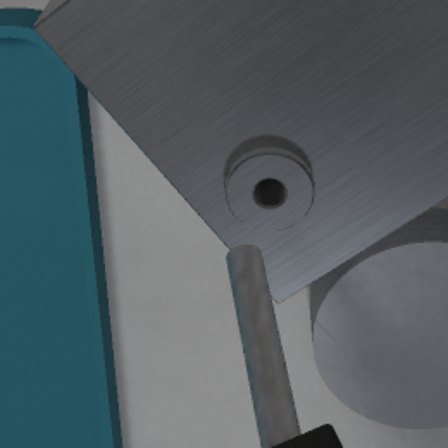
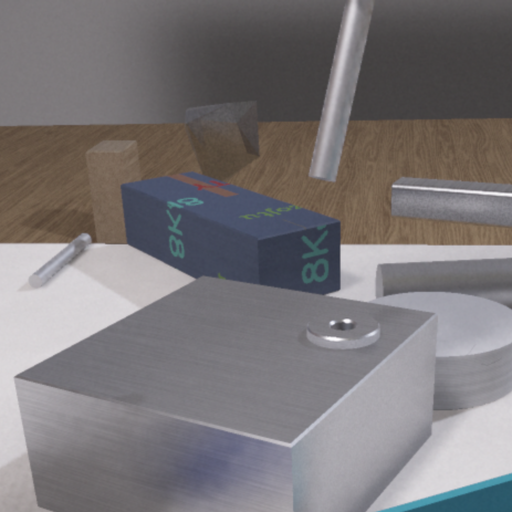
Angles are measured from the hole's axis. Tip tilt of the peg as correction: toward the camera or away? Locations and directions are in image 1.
As correction, the tip should be tilted 20° away from the camera.
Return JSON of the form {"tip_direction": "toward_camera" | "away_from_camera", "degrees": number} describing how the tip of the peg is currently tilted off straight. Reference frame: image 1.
{"tip_direction": "toward_camera", "degrees": 20}
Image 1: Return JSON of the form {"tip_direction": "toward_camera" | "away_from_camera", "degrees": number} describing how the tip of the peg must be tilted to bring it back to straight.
{"tip_direction": "away_from_camera", "degrees": 20}
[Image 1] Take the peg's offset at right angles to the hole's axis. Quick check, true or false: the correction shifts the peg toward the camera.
False
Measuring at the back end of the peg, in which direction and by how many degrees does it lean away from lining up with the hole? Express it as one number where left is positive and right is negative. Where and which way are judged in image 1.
-10°
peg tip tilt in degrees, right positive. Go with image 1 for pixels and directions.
-10
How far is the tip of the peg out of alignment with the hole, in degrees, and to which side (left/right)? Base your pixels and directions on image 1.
10 degrees, left
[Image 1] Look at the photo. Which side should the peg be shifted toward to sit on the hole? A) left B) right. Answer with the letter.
B
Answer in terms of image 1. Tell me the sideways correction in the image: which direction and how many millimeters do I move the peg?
Right, 4 mm
